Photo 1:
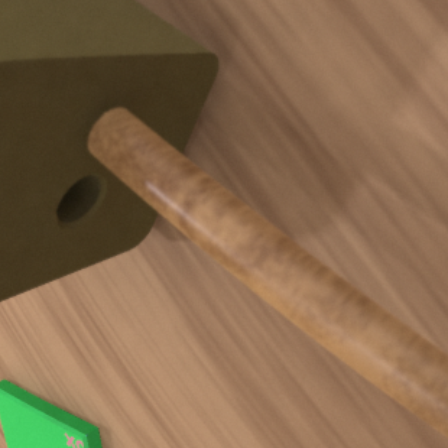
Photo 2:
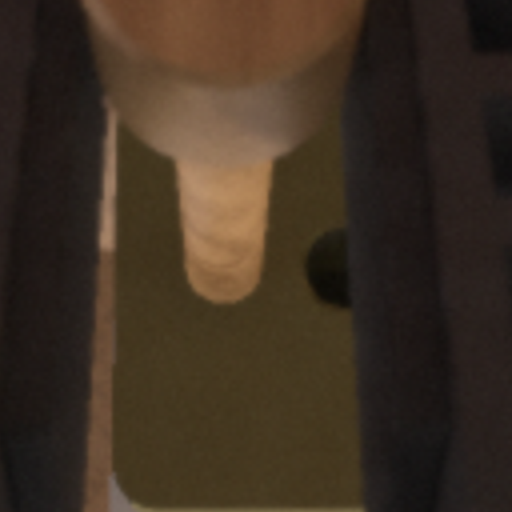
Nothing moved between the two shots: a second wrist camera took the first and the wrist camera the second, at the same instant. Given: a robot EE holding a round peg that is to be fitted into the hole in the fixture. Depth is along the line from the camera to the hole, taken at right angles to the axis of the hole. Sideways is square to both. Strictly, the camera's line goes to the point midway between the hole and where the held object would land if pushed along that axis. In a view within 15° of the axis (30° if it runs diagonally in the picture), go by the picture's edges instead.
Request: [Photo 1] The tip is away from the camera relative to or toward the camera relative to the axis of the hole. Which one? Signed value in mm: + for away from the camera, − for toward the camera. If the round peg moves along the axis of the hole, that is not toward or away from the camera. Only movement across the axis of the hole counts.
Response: -5.7

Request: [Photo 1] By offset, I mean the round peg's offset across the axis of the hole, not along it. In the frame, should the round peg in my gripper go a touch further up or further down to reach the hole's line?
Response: down
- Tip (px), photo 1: (106, 129)
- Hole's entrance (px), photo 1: (81, 202)
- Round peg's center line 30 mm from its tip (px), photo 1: (346, 322)
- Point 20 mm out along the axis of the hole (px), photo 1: (217, 323)
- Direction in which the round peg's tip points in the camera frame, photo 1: [-0.79, -0.56, 0.25]
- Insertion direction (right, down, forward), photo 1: [-0.79, -0.56, 0.25]
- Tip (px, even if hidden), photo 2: (224, 267)
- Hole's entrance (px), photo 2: (346, 266)
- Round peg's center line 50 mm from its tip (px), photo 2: (224, 49)
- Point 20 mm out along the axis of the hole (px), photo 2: (368, 201)
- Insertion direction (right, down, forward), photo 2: [0.00, 0.32, 0.95]
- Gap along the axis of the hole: 0.2 mm
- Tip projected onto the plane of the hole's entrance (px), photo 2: (224, 268)
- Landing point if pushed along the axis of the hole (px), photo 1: (105, 128)

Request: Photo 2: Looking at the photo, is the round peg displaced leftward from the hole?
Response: Yes

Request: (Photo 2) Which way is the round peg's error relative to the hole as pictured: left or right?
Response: Left
